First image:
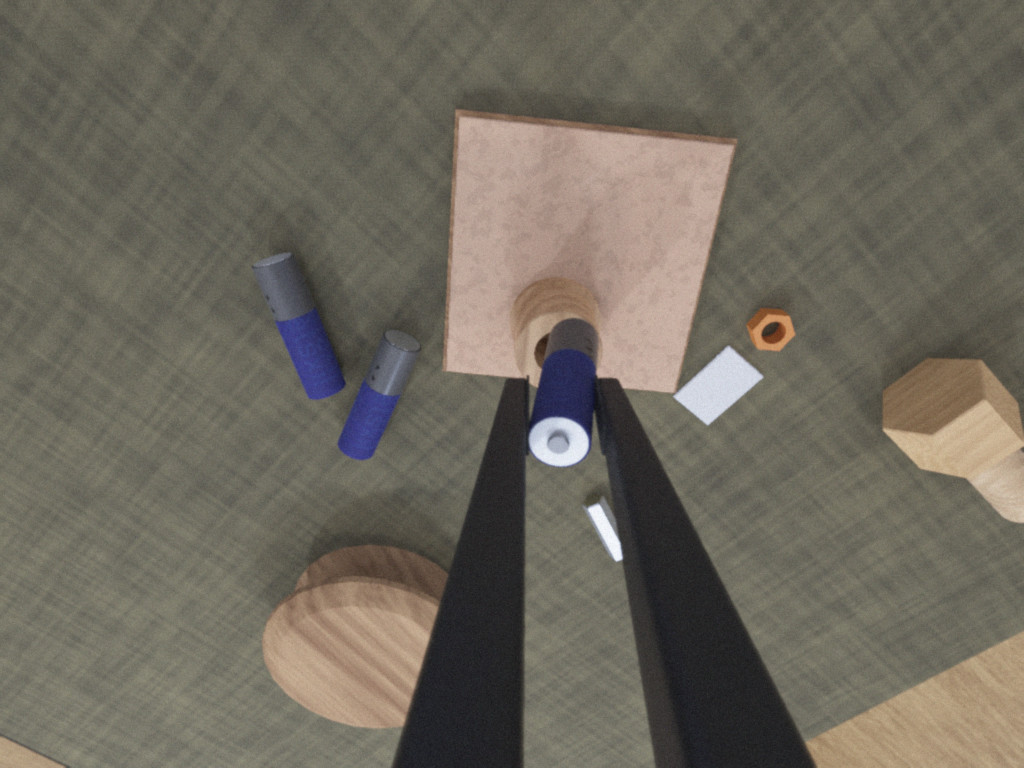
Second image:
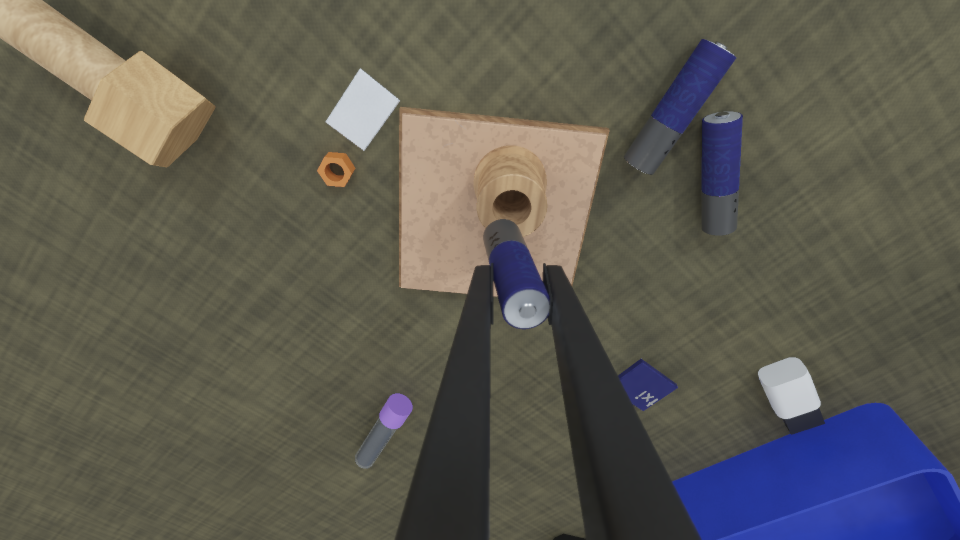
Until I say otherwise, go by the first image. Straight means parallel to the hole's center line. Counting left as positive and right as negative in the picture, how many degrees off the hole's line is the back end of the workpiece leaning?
8°

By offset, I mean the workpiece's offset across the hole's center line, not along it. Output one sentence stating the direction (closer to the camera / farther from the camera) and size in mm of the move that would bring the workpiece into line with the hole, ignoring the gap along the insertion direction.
Move it 7.1 mm farther from the camera.

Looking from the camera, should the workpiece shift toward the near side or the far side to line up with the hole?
Far side

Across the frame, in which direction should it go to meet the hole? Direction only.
left

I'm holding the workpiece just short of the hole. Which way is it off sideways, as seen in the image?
Right.

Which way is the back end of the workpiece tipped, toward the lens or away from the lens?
Away from the lens

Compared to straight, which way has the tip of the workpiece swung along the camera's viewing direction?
Toward the camera

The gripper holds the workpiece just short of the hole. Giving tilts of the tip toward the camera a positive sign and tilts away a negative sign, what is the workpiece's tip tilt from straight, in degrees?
+3°
